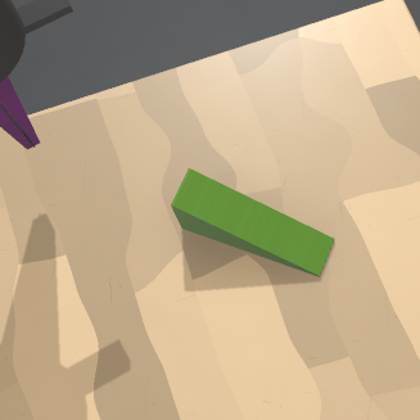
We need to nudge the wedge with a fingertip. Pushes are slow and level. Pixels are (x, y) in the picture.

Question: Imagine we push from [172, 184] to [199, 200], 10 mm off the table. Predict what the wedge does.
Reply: It slides along with almost no turn.
